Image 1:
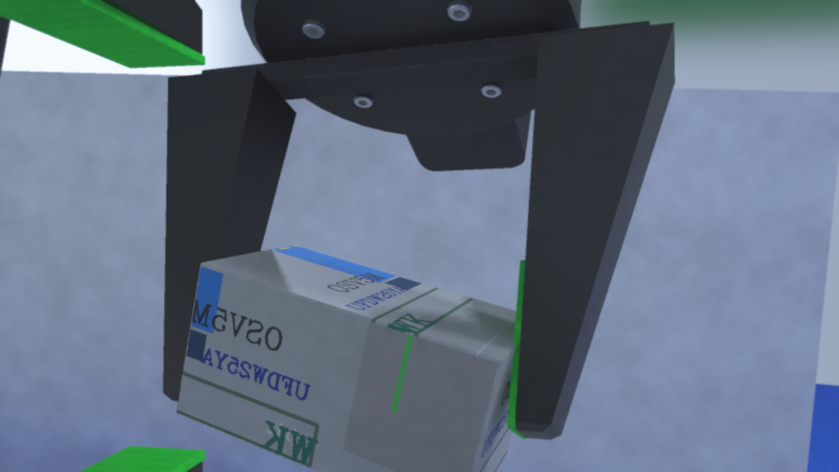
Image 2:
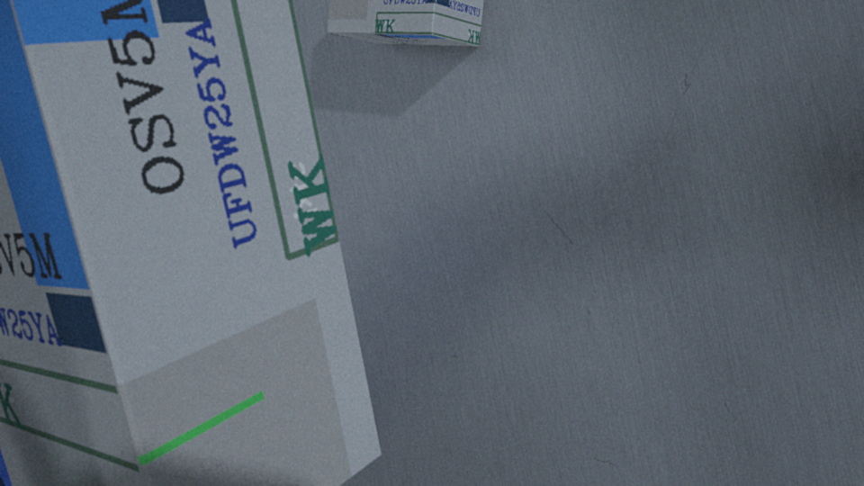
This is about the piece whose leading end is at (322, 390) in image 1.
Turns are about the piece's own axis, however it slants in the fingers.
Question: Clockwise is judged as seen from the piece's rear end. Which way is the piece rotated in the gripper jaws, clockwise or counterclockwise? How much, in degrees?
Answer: Counterclockwise, 15 degrees

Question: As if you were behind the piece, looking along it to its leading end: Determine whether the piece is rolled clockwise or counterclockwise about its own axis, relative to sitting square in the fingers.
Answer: Counterclockwise

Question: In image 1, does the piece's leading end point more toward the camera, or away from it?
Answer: Toward

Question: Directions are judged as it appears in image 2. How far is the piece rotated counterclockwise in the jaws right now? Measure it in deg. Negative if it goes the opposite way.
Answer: 15

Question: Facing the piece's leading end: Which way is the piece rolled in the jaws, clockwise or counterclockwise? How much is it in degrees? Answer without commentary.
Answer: Clockwise, 15 degrees
